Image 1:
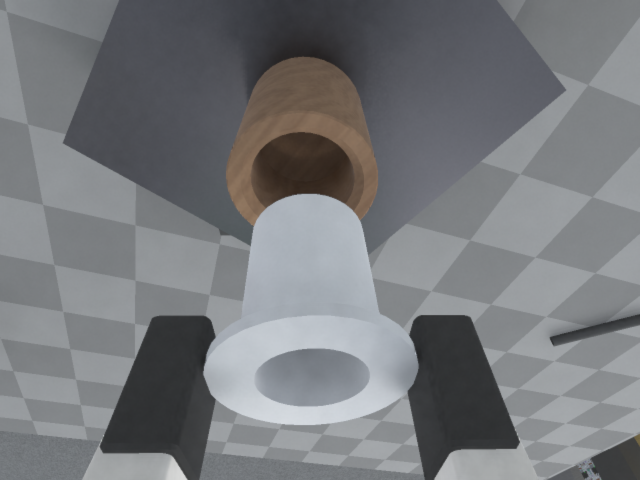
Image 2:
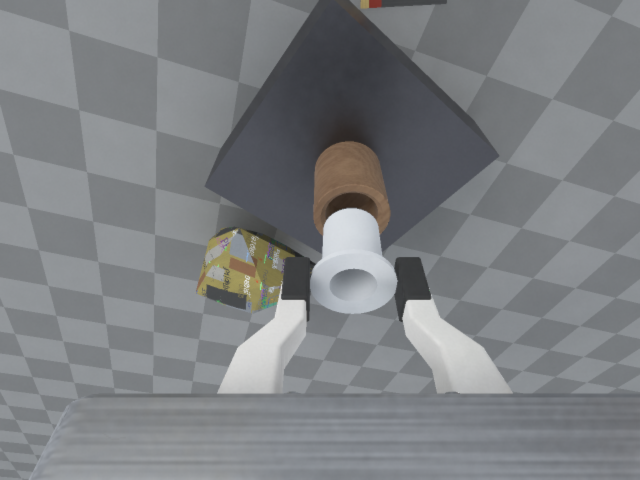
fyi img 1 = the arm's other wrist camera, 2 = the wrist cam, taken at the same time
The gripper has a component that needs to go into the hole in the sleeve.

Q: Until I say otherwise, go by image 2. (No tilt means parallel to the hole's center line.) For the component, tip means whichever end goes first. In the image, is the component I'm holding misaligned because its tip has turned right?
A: Yes
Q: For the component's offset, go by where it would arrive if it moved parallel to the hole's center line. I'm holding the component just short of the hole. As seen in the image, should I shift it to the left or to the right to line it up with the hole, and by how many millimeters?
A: To the right, 0.9 mm
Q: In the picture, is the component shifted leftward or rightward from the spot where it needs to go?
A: It's shifted leftward.
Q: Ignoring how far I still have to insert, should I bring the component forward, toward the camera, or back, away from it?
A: I should bring it back.
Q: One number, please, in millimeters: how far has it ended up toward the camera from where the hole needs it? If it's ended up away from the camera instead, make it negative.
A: +4.1 mm
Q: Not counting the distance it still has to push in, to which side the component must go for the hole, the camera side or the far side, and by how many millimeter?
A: To the far side, 4.1 mm.
